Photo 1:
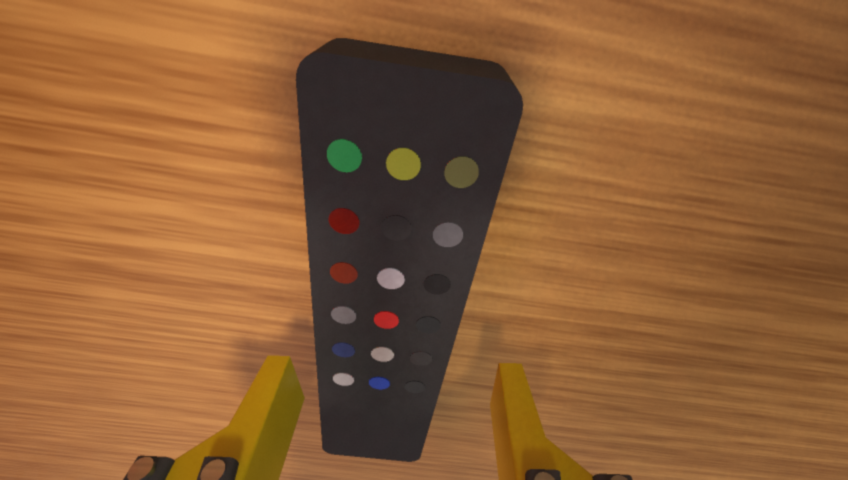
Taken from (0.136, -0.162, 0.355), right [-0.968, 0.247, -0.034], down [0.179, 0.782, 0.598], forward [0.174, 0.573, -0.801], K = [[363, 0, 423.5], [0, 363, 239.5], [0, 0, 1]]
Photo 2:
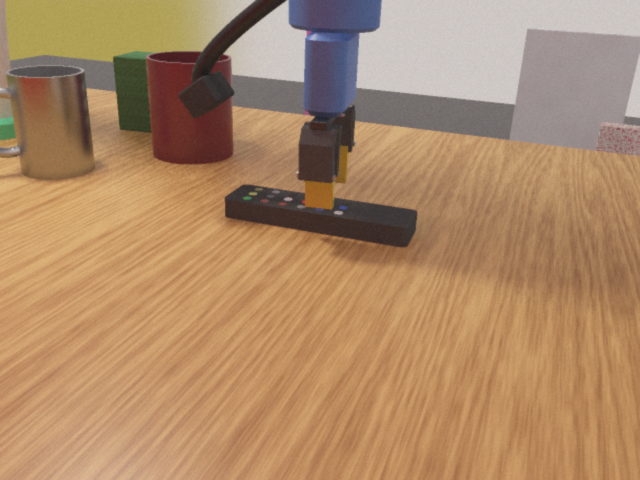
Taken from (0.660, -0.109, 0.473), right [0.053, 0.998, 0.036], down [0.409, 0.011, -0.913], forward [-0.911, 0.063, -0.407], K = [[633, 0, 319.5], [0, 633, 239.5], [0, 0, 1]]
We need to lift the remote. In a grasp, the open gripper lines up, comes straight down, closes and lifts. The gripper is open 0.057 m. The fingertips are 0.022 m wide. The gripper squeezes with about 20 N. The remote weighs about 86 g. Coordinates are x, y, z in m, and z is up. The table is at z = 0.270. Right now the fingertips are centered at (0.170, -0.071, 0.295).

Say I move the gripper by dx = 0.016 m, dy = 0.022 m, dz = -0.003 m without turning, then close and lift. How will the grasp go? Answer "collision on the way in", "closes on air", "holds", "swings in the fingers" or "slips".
closes on air

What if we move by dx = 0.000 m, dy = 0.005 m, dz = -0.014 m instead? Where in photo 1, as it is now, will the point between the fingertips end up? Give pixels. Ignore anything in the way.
(404, 350)

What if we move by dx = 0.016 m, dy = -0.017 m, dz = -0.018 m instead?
(335, 302)
